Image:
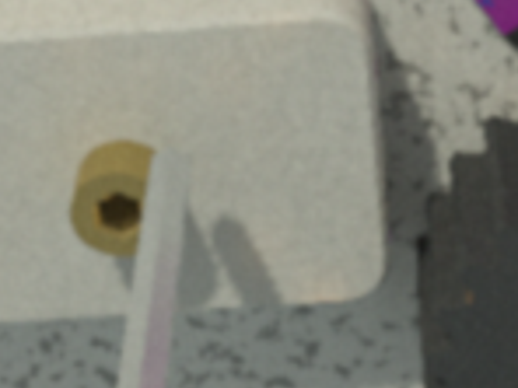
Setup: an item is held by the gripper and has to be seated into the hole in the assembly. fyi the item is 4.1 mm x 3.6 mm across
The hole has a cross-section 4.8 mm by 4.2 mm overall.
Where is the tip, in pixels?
(171, 163)
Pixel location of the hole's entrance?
(119, 215)
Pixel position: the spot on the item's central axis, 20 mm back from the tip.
(158, 269)
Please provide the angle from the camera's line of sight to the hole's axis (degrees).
34.9
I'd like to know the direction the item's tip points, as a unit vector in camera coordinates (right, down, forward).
[-0.02, -0.34, 0.94]
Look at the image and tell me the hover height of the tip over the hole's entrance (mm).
0.3
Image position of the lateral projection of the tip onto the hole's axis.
(119, 217)
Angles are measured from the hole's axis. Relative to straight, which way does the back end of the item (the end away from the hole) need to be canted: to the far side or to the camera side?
Far side
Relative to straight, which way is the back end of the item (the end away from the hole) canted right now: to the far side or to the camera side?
Camera side
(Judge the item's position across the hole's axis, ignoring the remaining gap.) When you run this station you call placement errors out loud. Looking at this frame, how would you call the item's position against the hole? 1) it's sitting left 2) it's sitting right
2
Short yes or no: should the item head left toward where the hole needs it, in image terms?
Yes
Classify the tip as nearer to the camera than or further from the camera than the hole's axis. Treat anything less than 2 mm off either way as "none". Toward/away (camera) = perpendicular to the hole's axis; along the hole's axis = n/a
nearer
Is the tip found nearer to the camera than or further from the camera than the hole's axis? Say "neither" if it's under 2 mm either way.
nearer
